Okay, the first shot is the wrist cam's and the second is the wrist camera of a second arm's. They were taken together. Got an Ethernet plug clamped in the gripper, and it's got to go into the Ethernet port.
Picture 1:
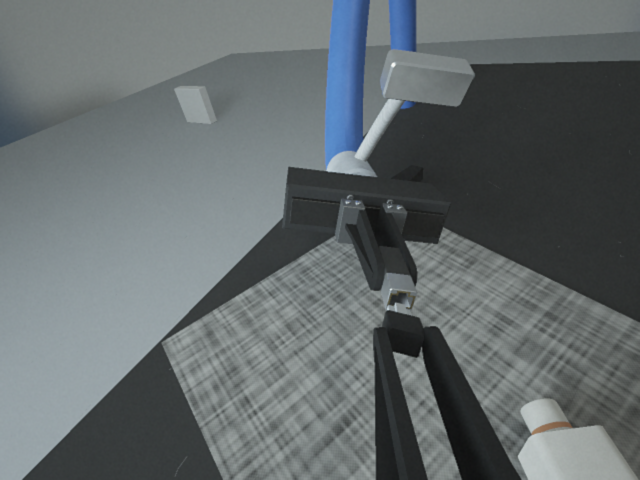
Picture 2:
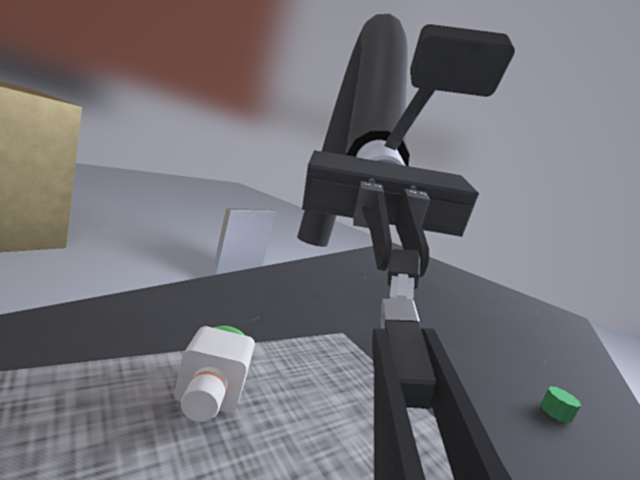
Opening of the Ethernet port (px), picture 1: [401, 301]
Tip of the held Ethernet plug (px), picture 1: [397, 313]
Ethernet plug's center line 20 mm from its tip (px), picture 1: [401, 328]
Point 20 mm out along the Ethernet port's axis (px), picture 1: [409, 326]
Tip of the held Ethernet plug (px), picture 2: [401, 302]
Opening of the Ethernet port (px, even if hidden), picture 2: [396, 311]
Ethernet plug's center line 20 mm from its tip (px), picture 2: [403, 274]
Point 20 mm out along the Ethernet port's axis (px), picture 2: [392, 288]
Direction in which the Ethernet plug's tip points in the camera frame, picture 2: [-0.23, 0.66, -0.72]
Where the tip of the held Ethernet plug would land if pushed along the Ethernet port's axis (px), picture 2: [403, 313]
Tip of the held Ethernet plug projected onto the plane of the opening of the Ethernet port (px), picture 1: [394, 302]

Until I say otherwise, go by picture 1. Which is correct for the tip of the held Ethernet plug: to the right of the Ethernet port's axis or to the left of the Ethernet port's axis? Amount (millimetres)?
Left, 4 mm

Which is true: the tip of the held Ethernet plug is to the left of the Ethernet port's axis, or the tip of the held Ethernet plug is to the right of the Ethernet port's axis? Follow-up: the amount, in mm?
Left, 4 mm

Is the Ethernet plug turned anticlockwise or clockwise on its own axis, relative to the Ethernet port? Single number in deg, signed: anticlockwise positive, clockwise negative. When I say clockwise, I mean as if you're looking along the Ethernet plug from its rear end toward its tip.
-2.4

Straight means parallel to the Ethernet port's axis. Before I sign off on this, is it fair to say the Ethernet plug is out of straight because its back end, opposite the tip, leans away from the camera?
No

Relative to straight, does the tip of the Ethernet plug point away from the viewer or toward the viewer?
away
